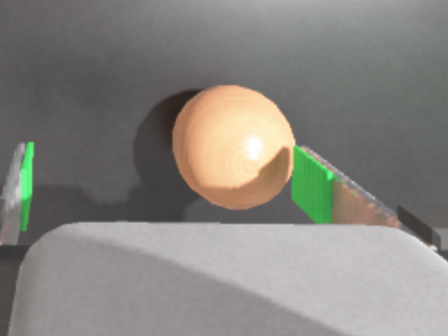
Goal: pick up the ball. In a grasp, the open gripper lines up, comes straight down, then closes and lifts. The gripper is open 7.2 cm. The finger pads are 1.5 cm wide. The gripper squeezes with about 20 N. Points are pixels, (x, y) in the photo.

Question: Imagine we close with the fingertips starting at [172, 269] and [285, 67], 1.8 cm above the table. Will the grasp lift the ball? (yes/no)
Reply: yes
